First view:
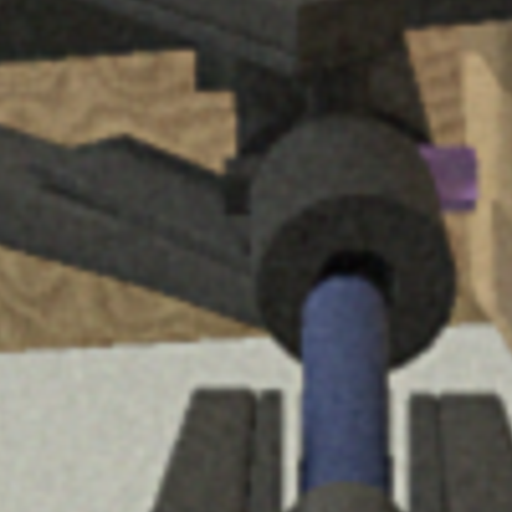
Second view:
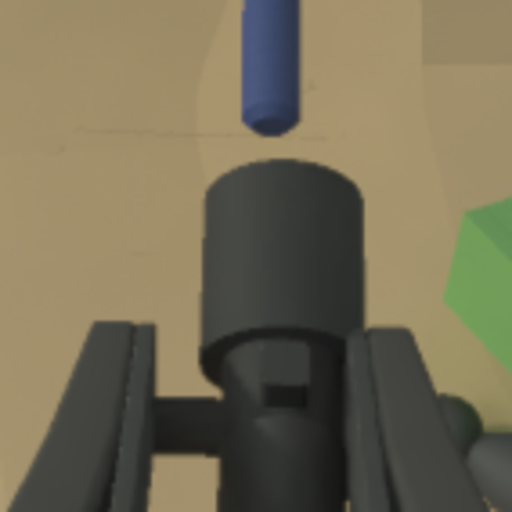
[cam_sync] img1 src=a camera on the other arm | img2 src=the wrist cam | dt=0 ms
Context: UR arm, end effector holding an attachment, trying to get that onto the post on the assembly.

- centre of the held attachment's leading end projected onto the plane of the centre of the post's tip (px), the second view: (283, 131)
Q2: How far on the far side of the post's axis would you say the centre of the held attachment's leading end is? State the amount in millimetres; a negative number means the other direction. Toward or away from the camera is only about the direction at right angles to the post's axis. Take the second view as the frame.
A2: 0.9
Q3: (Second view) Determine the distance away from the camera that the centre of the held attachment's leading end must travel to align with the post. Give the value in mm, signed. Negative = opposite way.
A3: -0.9
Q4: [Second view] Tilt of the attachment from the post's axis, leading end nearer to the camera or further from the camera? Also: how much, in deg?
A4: further, 3.1 deg
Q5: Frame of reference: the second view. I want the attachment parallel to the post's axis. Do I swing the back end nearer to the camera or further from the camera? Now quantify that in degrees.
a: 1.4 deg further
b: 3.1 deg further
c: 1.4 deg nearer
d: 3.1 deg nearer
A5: b
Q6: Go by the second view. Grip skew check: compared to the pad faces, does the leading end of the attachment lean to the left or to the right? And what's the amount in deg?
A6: right, 0.3 deg
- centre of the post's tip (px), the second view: (271, 127)
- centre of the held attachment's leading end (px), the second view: (283, 201)
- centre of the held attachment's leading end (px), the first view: (356, 286)
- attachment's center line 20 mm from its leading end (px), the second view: (282, 375)
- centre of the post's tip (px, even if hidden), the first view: (345, 311)
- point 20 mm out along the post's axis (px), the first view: (345, 220)
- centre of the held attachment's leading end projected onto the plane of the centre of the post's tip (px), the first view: (356, 327)
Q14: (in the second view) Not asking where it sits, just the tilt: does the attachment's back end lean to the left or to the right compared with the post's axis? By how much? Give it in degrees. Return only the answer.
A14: left, 0.1 deg
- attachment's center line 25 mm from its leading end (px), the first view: (340, 181)
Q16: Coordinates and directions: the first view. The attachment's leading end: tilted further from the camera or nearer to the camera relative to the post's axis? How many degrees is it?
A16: further, 0.2 deg
